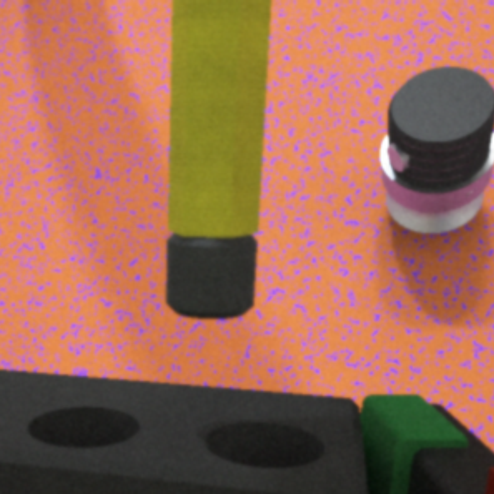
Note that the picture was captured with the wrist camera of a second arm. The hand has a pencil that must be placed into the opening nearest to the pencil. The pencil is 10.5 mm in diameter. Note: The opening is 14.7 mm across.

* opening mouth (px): (263, 443)
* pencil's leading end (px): (209, 311)
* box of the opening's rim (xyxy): [204, 422, 324, 468]
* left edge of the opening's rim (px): (204, 440)
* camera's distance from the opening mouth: 9.6 cm
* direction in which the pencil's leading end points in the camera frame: [0.00, 0.94, 0.33]
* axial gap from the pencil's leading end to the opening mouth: 16.1 mm
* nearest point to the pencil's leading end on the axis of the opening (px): (272, 315)
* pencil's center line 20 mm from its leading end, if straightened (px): (216, 133)
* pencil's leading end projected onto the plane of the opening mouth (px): (204, 436)
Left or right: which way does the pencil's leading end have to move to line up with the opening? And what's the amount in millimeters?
7.3 mm right
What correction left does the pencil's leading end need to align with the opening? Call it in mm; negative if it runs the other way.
-7.3
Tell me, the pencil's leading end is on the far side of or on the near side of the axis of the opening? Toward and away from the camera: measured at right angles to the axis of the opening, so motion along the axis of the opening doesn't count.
far side
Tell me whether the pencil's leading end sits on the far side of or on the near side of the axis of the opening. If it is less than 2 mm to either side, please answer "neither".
neither
